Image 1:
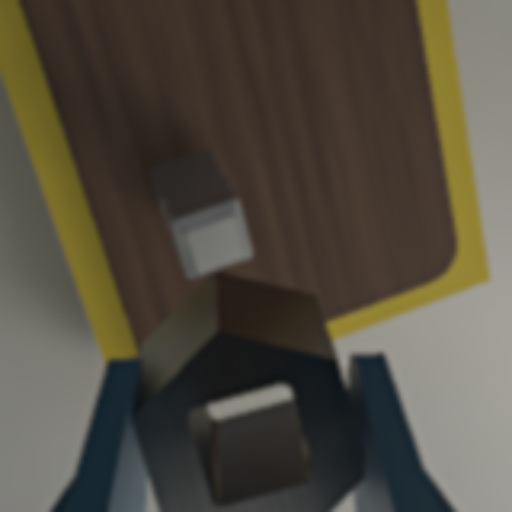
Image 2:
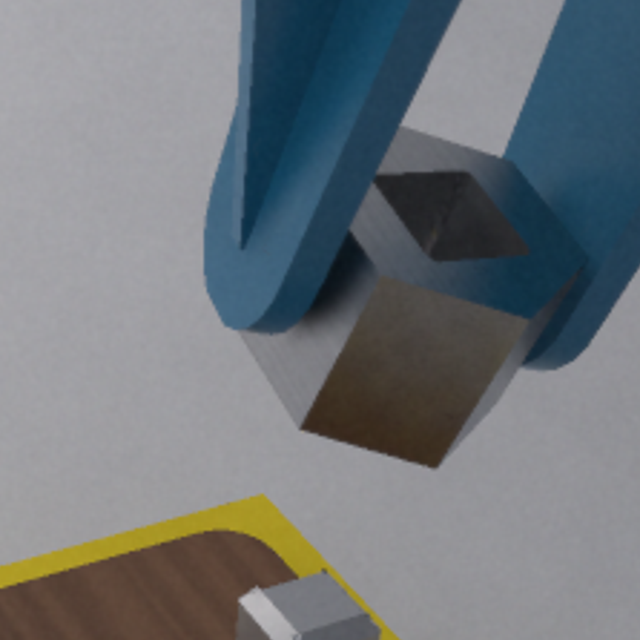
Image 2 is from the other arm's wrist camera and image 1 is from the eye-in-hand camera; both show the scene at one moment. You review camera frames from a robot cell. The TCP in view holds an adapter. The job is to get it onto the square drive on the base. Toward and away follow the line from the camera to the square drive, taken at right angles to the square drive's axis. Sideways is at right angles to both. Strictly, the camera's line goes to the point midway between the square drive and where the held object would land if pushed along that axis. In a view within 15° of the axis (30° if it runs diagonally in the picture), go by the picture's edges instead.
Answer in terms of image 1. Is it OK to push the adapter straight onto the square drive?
Not yet. Tilt the adapter's back end 7° right and 18° away from the camera, pivoting on its leading end. Move the adapter 4 mm right. Then push it straight on.
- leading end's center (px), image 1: x=243, y=367
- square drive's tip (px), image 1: x=215, y=245
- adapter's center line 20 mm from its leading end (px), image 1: x=250, y=437
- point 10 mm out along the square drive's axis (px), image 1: x=230, y=276
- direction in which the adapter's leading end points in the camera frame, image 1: [-0.03, -0.09, 1.00]
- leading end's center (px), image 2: x=365, y=367
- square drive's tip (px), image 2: x=311, y=601
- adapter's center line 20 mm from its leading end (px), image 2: x=442, y=229
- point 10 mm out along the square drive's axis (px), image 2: x=318, y=534
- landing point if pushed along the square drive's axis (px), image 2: x=337, y=591
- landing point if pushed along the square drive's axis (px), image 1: x=195, y=254
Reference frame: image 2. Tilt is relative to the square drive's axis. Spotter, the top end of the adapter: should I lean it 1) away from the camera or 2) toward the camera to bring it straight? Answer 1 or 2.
1
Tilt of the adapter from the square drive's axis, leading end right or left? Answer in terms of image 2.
left
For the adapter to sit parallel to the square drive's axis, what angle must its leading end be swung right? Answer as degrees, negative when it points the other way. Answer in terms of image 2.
+17
